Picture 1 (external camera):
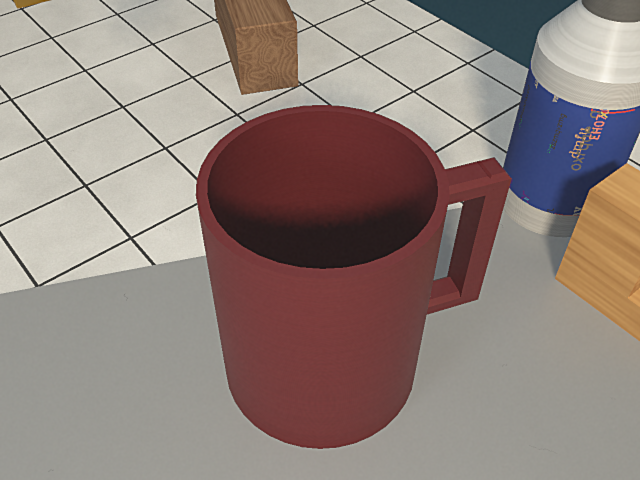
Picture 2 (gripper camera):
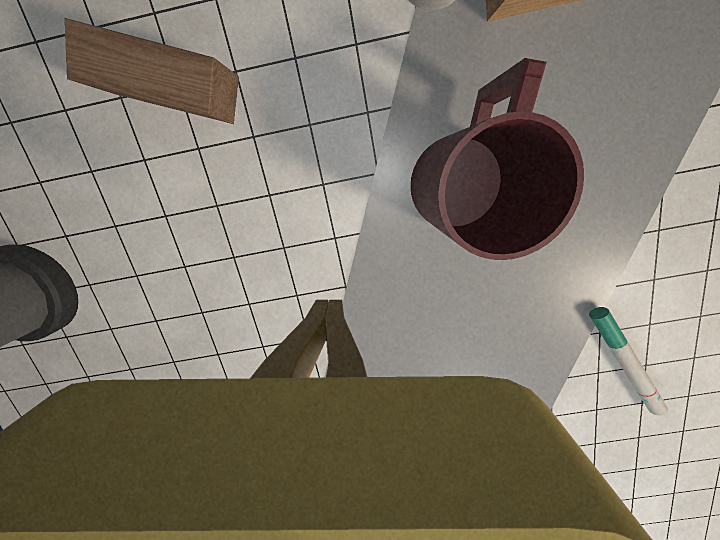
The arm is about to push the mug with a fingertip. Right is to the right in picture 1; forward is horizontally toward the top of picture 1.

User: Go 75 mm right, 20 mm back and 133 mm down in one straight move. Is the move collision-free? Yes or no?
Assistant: No
